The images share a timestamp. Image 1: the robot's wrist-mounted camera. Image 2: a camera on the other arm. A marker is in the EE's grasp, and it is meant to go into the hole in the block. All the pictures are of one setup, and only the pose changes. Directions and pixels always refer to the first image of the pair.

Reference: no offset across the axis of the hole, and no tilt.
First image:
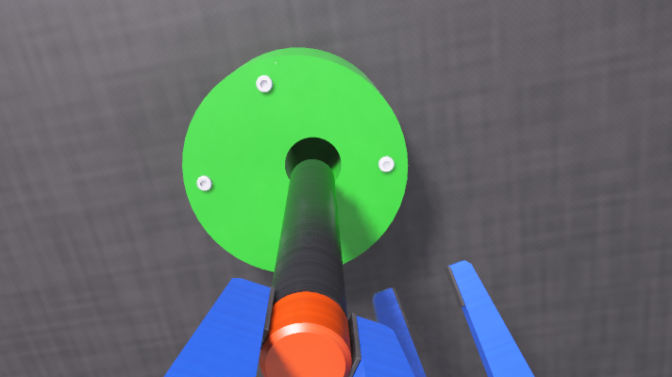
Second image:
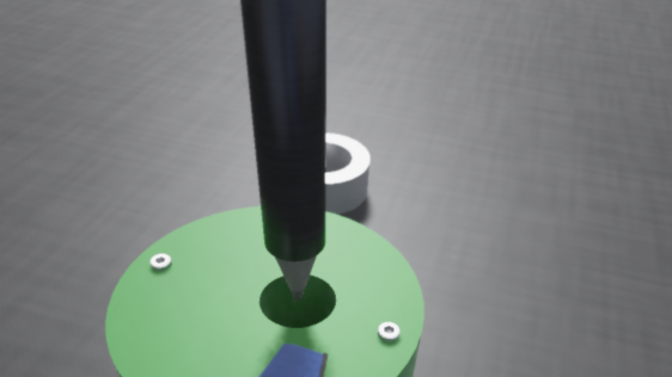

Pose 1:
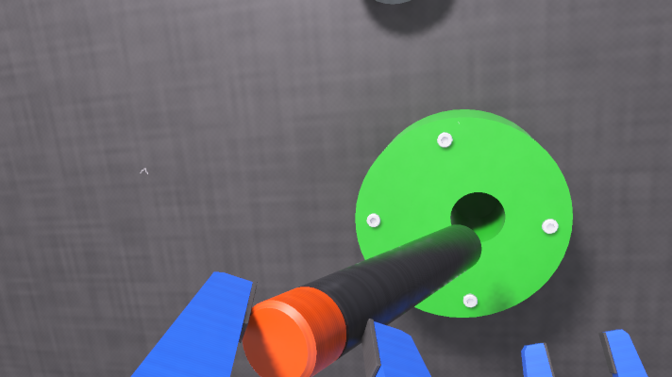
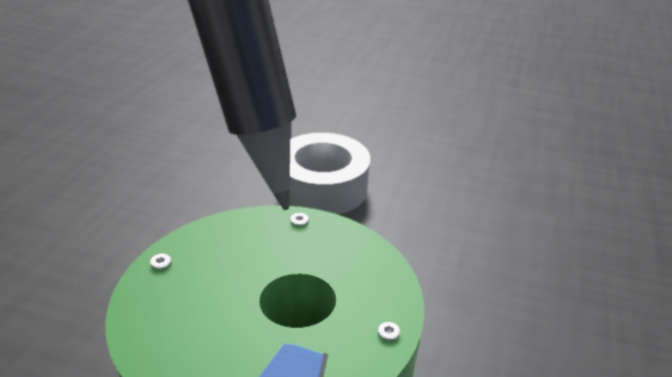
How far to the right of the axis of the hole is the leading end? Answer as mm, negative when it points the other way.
-2
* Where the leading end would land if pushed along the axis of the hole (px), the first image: [472, 217]
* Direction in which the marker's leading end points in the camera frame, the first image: [0.54, -0.14, 0.83]

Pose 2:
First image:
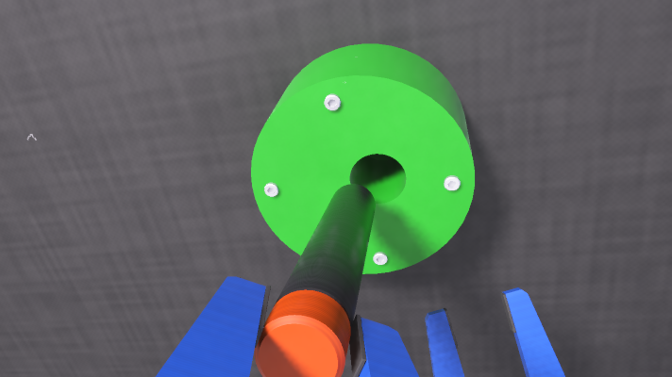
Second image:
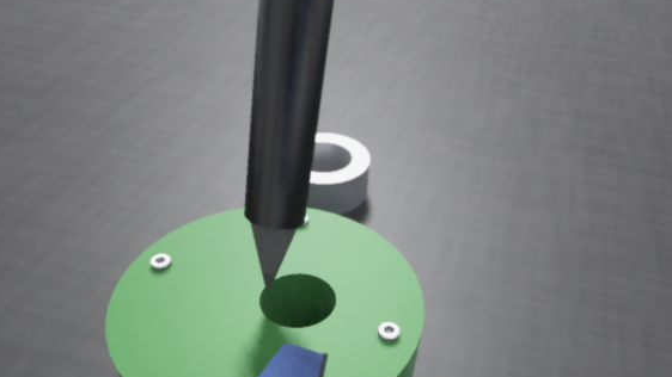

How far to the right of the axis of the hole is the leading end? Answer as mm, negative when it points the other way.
-6
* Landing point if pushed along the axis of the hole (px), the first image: [358, 186]
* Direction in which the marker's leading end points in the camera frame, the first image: [0.19, -0.30, 0.94]
